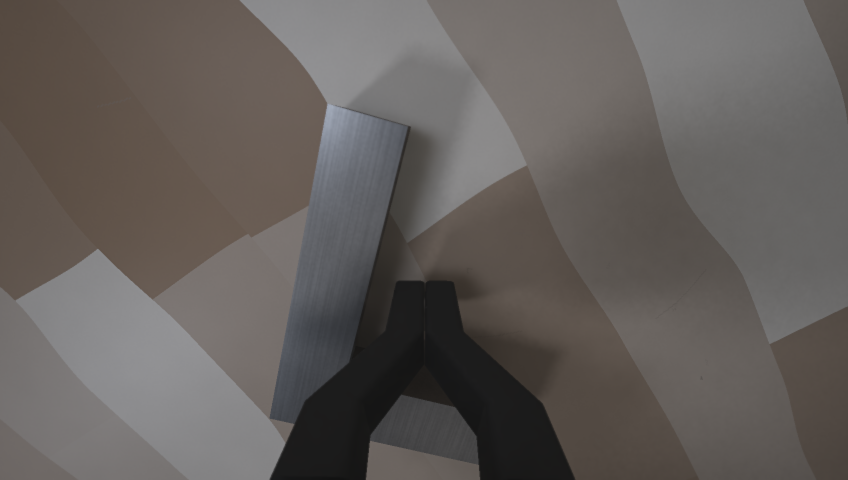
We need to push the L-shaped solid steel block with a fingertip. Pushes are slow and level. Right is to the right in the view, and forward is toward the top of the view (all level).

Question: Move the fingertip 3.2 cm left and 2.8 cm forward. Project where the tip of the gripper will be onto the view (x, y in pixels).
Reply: (325, 222)

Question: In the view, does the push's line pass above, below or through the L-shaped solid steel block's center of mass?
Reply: Above it

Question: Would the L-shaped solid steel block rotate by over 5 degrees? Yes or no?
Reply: Yes
